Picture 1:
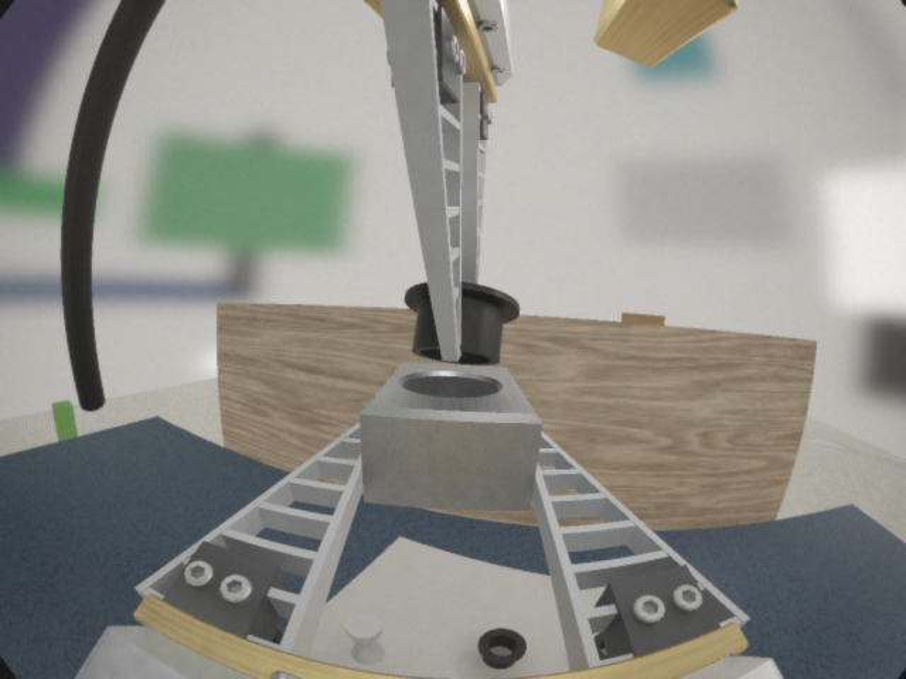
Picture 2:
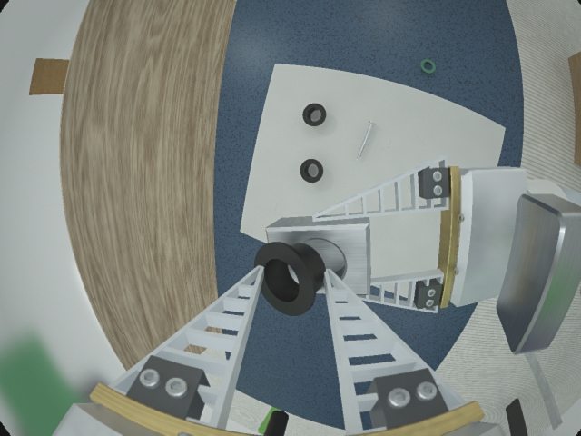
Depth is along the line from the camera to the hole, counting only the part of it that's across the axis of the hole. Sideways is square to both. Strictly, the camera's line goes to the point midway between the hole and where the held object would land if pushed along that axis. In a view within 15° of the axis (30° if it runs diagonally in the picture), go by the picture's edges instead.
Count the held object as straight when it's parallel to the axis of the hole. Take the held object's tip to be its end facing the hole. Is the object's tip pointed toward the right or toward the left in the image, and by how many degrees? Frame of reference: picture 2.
Toward the right, 19°
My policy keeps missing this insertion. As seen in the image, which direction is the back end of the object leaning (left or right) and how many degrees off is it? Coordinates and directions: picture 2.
Left, 19 degrees
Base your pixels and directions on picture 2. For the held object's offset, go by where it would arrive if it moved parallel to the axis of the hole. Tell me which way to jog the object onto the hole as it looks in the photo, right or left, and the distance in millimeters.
Right, 5.8 millimeters
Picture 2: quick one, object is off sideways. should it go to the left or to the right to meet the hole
to the right
